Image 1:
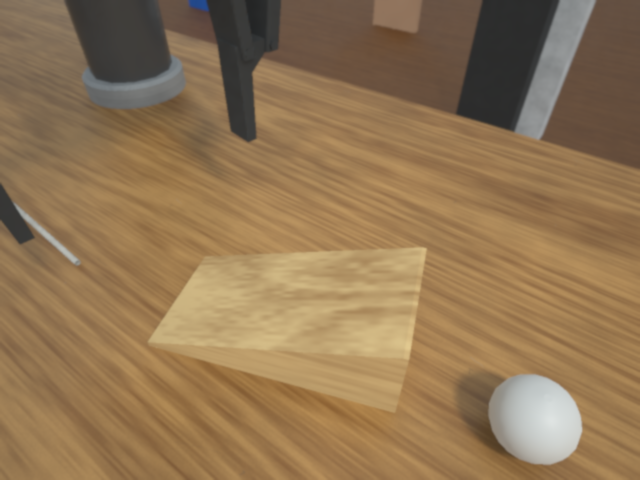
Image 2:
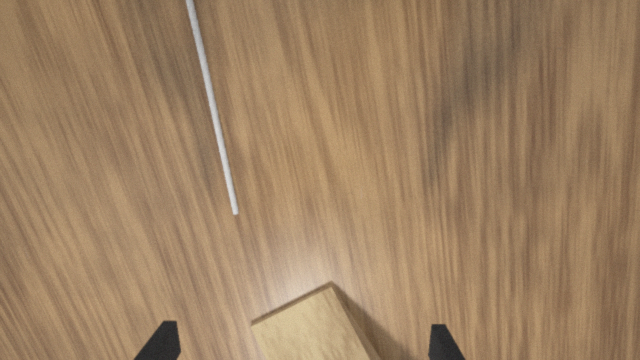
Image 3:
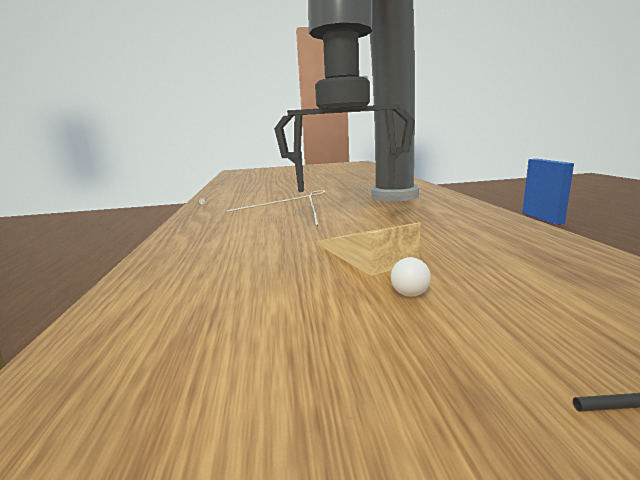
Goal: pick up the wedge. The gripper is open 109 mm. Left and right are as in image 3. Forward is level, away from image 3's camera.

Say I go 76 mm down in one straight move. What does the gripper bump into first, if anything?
The table
